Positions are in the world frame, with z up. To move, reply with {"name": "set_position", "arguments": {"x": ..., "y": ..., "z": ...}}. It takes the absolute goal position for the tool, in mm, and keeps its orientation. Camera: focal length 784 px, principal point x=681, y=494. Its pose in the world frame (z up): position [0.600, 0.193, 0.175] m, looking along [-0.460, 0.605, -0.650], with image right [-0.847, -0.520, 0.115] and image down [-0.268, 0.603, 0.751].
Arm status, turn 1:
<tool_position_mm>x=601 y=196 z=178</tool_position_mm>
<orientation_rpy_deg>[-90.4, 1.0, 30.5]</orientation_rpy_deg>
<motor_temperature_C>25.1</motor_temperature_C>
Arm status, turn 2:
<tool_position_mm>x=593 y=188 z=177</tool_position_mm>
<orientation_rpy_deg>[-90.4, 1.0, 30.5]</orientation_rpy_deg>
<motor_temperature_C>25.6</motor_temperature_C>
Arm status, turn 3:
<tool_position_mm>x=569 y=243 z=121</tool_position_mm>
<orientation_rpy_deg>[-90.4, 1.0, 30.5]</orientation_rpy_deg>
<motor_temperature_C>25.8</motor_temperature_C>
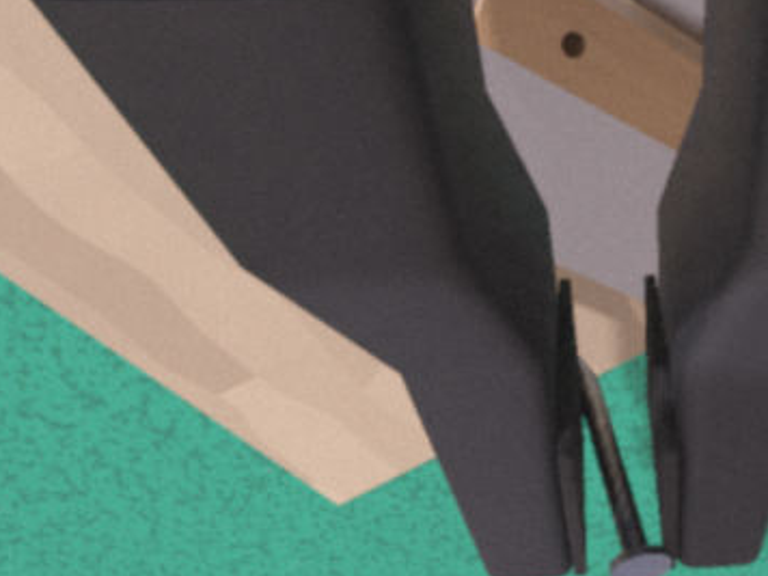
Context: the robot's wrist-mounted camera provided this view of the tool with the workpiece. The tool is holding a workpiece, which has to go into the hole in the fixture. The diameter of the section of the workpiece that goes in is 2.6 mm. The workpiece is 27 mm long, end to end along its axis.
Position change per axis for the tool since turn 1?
x=-32 y=47 z=-57

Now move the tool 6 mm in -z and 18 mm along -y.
{"name": "set_position", "arguments": {"x": 569, "y": 225, "z": 115}}

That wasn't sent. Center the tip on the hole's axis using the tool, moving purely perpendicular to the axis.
{"name": "set_position", "arguments": {"x": 570, "y": 238, "z": 121}}
